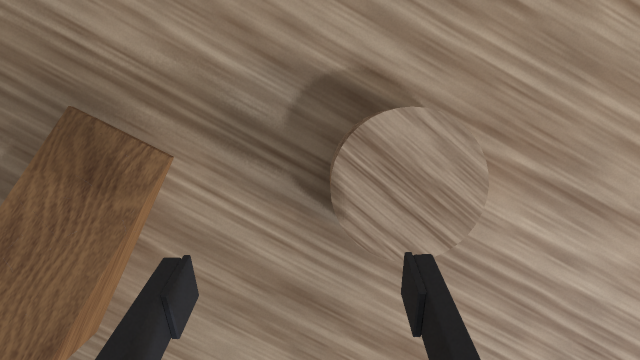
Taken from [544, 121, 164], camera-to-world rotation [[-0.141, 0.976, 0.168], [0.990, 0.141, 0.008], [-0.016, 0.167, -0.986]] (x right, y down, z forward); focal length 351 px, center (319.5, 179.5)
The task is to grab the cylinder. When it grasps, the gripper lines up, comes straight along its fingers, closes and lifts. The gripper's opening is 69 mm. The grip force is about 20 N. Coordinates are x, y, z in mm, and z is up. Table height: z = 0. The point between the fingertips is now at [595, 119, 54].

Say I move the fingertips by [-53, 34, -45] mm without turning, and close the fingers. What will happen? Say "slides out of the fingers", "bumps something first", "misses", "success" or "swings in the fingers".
success

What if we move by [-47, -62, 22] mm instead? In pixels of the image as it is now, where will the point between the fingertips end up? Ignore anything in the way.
[71, 102]
